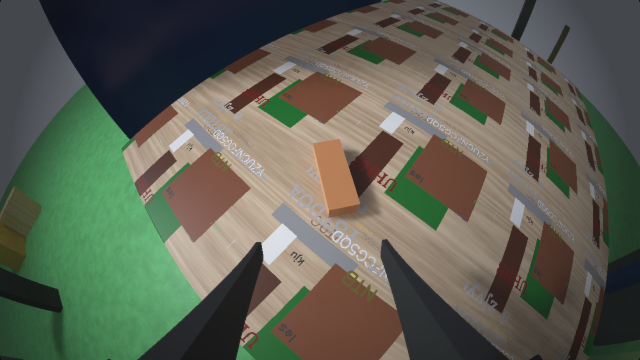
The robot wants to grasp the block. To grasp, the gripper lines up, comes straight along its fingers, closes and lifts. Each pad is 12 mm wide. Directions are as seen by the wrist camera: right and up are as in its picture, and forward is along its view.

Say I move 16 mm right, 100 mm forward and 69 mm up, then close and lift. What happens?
The fingers miss it, and close on air.

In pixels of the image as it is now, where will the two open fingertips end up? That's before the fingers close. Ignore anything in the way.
[302, 149] and [370, 148]

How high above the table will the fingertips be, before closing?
34 mm
